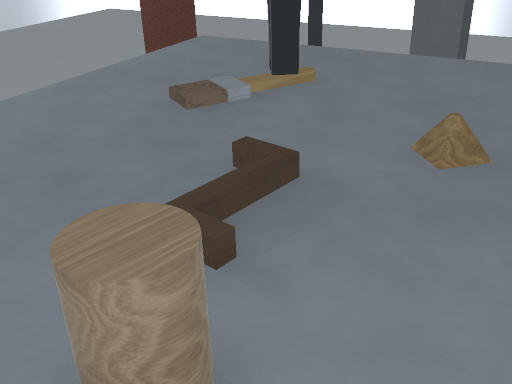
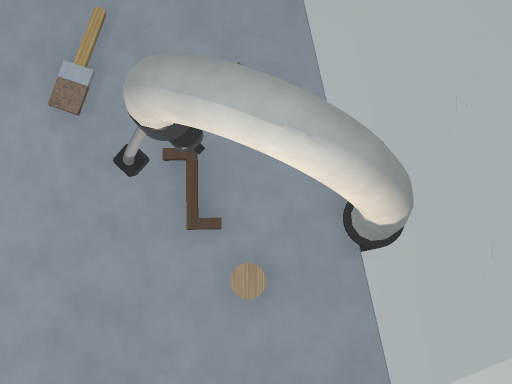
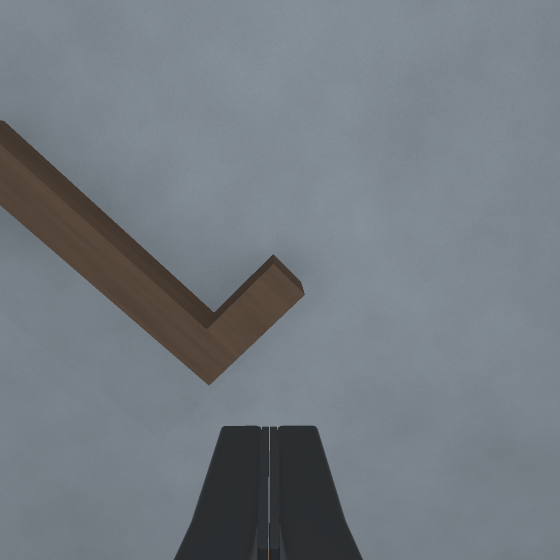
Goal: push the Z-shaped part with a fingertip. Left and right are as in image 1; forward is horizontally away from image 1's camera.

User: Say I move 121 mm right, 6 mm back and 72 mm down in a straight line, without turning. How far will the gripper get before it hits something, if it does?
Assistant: About 122 mm
